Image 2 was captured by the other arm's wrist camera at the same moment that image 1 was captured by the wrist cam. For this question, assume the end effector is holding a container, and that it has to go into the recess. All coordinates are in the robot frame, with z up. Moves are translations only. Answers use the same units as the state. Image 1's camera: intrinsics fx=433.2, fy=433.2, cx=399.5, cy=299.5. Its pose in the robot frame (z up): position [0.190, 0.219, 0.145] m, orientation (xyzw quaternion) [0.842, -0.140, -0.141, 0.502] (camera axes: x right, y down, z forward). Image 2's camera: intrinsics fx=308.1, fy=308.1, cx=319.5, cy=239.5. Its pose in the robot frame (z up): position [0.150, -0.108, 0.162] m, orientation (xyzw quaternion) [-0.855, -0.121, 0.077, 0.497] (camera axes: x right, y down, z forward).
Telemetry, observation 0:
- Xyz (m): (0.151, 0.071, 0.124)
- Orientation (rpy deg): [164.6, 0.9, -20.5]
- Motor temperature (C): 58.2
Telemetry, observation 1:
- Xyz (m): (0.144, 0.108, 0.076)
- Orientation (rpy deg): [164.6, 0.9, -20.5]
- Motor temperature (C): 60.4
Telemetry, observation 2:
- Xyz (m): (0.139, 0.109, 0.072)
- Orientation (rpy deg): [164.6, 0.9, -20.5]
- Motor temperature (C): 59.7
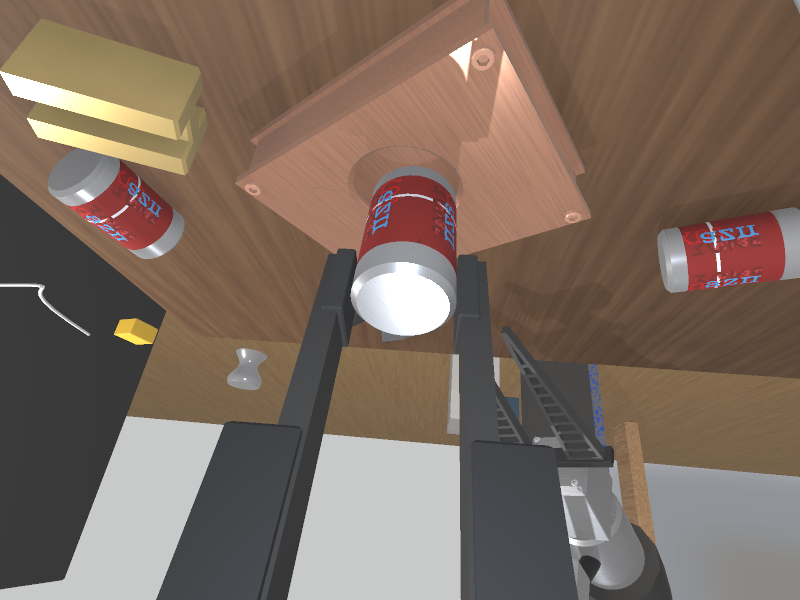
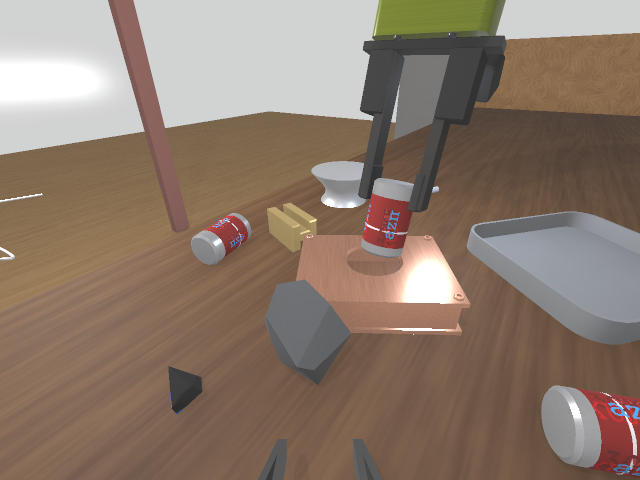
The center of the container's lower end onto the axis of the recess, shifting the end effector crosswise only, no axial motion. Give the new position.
(0.134, 0.108, 0.072)

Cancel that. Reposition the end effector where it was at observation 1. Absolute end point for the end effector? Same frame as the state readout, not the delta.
(0.144, 0.108, 0.076)

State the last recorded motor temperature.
59.7 C

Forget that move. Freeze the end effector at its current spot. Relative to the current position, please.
(0.000, 0.000, 0.000)
